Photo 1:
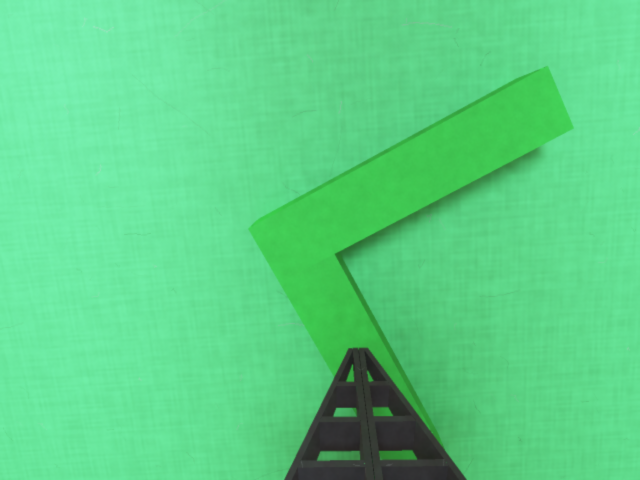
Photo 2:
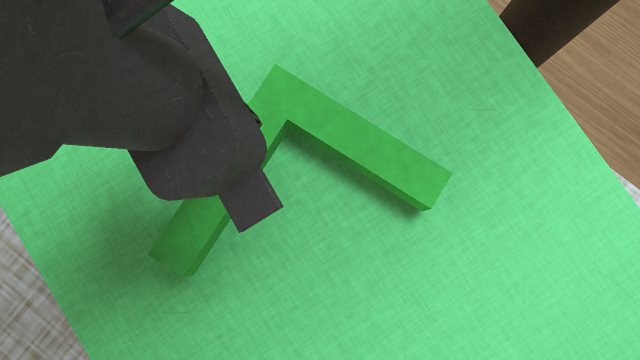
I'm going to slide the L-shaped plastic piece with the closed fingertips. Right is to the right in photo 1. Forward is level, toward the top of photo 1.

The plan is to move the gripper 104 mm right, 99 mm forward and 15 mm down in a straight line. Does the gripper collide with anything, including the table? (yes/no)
no
